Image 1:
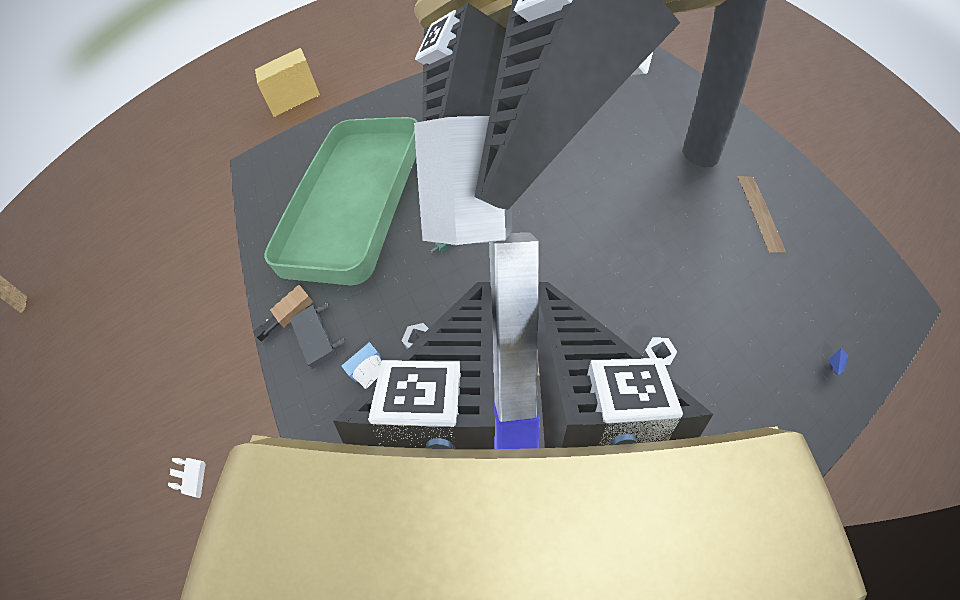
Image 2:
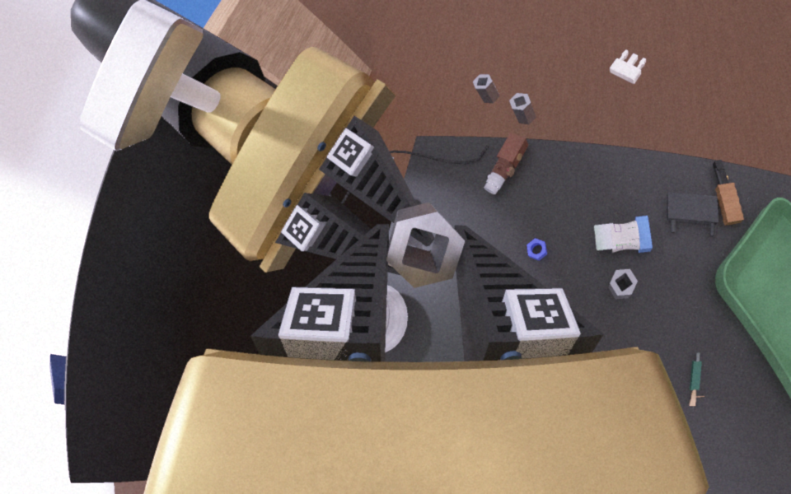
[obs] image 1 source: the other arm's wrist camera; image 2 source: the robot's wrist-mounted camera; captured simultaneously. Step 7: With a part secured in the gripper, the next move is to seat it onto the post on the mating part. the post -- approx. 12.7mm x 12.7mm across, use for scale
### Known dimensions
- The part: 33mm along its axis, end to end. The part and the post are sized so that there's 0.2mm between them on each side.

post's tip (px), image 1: (512, 237)
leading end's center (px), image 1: (468, 236)
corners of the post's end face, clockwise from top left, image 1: (488, 234), (529, 232), (539, 241), (494, 243)
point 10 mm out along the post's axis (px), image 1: (512, 203)
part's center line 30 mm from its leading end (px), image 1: (462, 131)
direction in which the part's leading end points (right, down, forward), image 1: [0.05, 0.95, 0.32]
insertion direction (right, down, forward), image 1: [0.04, 0.94, 0.34]
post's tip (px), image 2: (404, 257)
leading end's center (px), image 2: (420, 232)
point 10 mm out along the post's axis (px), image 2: (403, 263)
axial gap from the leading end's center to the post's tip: 1.1 mm
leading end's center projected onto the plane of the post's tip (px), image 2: (420, 232)
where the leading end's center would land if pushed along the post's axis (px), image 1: (469, 239)
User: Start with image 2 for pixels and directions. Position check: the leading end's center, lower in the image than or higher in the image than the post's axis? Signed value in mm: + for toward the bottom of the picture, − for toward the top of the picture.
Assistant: -10.8
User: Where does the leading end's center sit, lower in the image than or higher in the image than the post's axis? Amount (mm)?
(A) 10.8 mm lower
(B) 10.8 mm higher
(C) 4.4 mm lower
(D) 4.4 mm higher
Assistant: B
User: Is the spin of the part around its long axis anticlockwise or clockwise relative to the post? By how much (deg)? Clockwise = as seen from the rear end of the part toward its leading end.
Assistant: anticlockwise, 12°
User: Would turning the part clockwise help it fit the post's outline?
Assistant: Yes.
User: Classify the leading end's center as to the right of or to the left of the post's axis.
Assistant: right
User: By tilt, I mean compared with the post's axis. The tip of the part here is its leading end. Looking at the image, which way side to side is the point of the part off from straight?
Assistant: Left
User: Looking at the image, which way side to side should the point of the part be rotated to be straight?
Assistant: Right
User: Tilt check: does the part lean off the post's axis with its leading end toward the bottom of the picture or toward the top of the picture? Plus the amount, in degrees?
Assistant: 0°
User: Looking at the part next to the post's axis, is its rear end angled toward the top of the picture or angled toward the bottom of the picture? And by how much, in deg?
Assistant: 0°
